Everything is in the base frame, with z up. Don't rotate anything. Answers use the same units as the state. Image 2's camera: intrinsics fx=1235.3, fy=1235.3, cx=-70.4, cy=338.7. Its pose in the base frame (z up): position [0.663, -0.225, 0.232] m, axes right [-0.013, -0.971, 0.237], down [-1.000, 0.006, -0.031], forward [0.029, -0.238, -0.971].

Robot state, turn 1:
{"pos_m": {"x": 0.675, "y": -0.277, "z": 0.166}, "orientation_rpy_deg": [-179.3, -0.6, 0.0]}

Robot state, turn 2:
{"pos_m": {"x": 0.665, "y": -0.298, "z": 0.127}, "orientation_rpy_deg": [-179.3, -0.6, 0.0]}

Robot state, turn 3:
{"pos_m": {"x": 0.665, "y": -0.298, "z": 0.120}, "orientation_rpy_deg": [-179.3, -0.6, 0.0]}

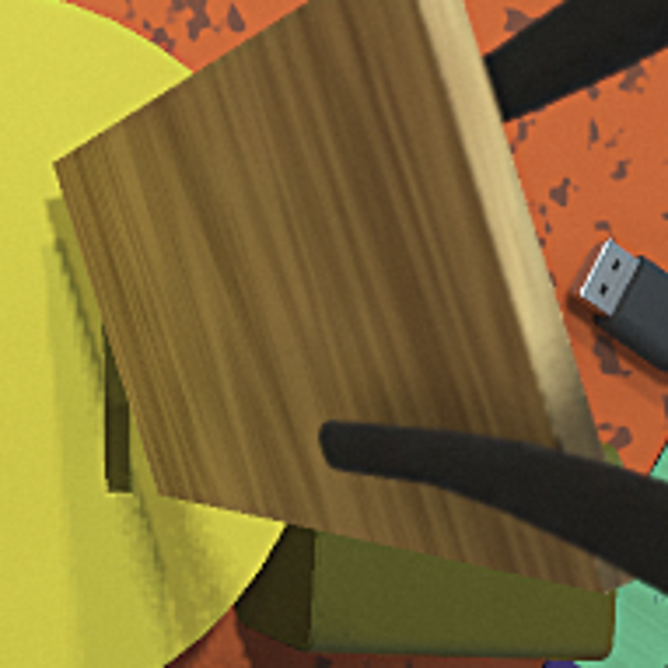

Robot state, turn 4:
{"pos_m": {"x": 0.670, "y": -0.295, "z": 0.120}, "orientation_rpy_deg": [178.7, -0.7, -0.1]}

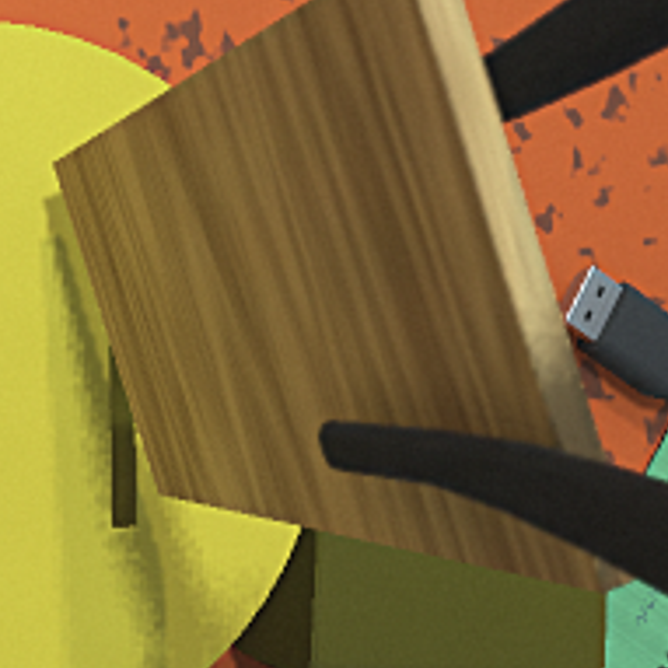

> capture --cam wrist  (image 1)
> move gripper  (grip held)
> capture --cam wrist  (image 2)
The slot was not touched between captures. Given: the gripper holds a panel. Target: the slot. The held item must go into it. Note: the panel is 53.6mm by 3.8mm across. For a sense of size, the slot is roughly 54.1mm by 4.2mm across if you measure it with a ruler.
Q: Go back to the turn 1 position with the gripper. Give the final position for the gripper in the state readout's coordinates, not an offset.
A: {"x": 0.675, "y": -0.277, "z": 0.166}

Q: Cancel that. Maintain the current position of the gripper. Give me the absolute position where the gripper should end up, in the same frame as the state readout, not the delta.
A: {"x": 0.670, "y": -0.295, "z": 0.120}
